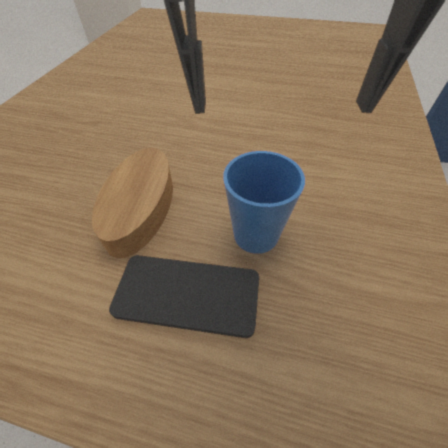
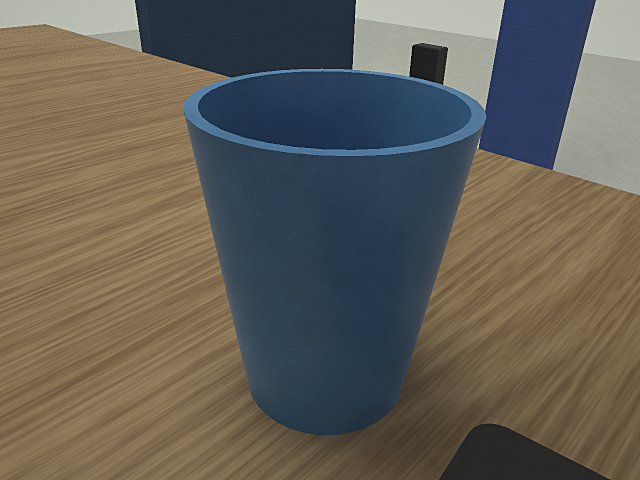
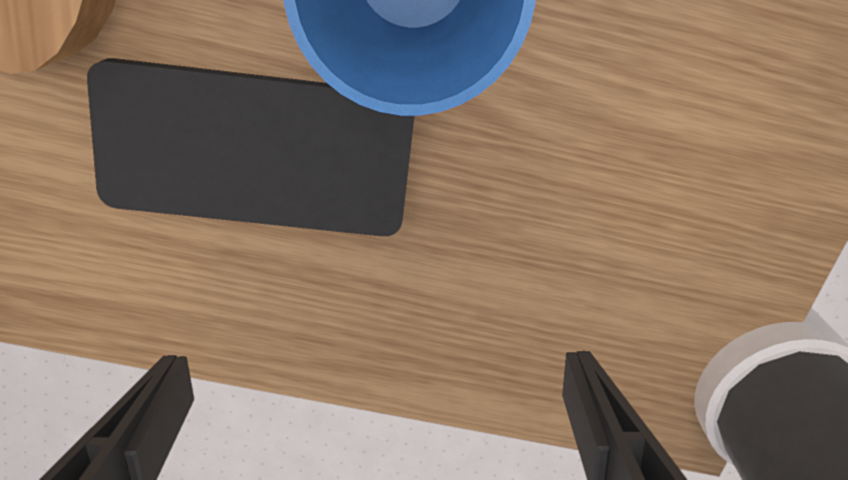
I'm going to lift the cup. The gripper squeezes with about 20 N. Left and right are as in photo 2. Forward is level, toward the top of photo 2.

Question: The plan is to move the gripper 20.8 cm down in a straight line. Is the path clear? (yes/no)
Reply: no
